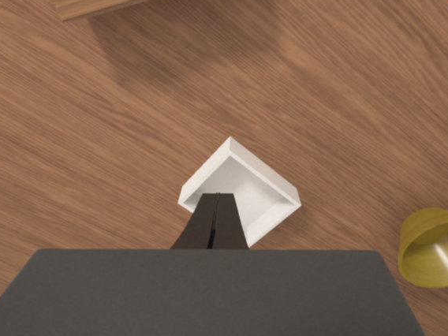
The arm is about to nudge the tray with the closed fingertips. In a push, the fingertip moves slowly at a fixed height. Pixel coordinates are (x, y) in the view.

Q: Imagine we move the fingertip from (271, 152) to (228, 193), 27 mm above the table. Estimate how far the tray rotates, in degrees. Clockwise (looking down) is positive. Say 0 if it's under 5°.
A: -26
